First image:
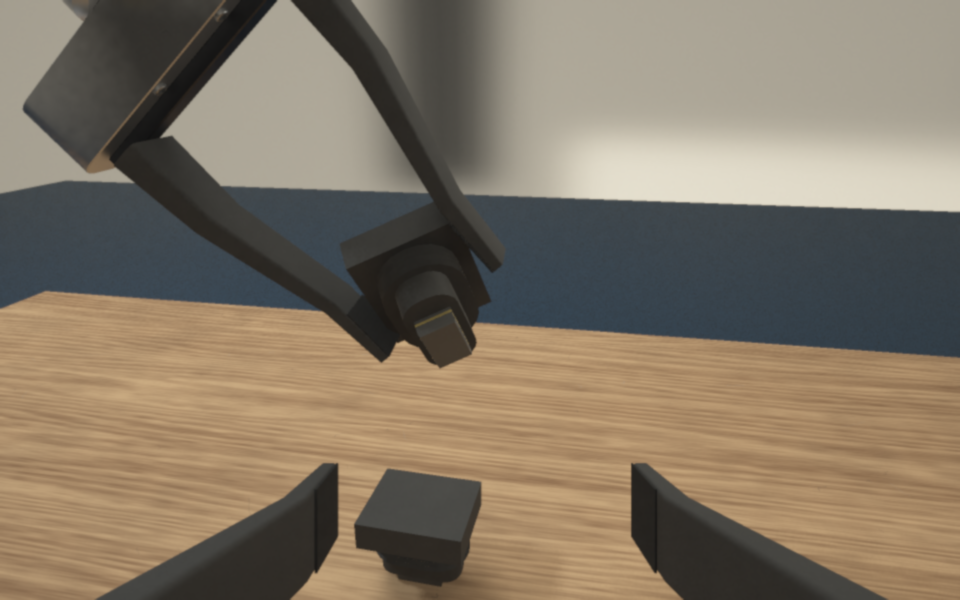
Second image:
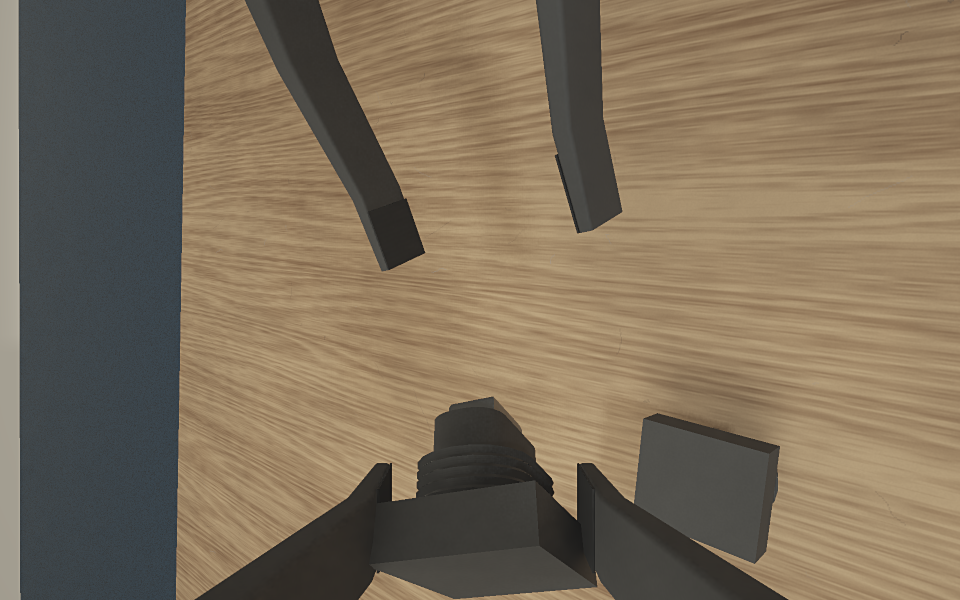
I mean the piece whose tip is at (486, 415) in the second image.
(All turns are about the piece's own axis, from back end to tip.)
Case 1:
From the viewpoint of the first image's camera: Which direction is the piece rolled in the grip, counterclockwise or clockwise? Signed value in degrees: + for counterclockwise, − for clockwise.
-23
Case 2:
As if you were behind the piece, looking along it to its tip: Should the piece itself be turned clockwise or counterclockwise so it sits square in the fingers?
clockwise
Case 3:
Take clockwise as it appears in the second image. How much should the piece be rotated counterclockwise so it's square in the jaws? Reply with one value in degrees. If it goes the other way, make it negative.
-23
